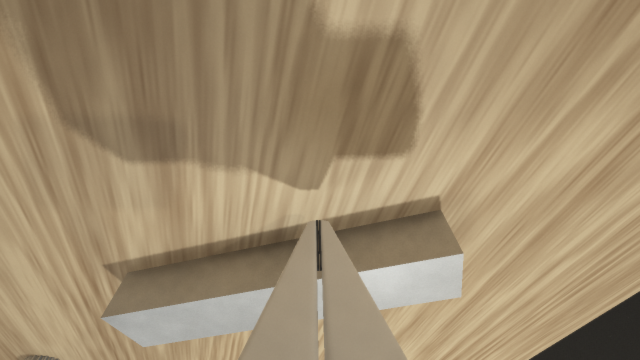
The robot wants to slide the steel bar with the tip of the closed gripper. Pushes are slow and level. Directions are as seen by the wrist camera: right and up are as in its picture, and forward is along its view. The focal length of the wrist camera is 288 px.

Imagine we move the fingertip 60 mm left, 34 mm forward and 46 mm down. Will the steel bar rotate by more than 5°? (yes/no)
yes
